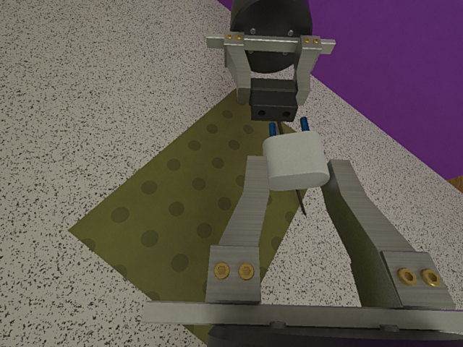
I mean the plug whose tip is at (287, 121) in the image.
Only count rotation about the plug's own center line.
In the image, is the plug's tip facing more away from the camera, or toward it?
Away
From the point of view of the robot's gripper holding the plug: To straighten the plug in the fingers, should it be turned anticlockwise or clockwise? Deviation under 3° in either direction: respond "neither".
Clockwise
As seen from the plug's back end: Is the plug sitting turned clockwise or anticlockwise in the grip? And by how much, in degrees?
18° anticlockwise
